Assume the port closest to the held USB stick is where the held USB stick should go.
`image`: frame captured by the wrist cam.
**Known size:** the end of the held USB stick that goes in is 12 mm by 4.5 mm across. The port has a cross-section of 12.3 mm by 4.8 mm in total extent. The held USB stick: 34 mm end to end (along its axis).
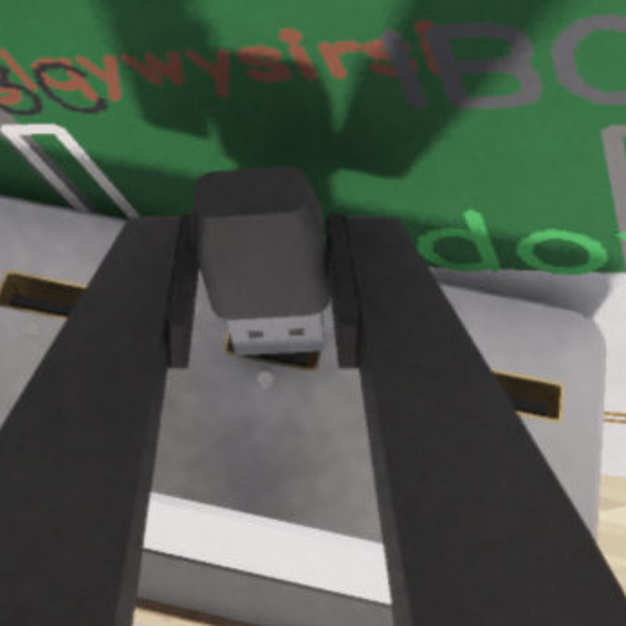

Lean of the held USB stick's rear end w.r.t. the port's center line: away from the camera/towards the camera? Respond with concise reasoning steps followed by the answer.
If it were straight, the held USB stick would be seen about 21° from end-on
It's seen about 28° from end-on
Its rear end leans 28 - 21 = 7° away from the camera, so its tip points towards the camera
Answer: away
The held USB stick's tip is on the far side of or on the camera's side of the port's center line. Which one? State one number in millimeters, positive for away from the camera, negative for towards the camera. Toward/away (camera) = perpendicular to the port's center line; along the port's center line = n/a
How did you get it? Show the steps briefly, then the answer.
Tip at (280, 338), port at (273, 343)
Gap along the axis ≈ 2.9 mm
Pushed straight in, it lands at (279, 346)
Its miss has a component of 2.2 px towards the camera
Scale that way ≈ 6.99 px/mm
Offset = 2.2 / 6.99 = 0.3 mm
Answer: -0.3
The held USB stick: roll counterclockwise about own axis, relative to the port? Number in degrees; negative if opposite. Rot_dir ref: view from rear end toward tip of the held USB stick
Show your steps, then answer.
Across its tip, its midline runs from (235, 341) to (325, 336)
Matched to the port, that would run from (237, 332) to (324, 345)
So it's rolled about 13° counterclockwise
Answer: 13
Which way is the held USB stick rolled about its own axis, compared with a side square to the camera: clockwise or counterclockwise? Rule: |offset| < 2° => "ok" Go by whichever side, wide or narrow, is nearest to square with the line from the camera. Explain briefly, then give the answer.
Across its tip, its midline runs from (235, 341) to (325, 336)
Square to the camera, that would run from (236, 347) to (324, 329)
So it's rolled about 10° clockwise
Answer: clockwise
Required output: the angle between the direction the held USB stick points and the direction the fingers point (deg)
62°
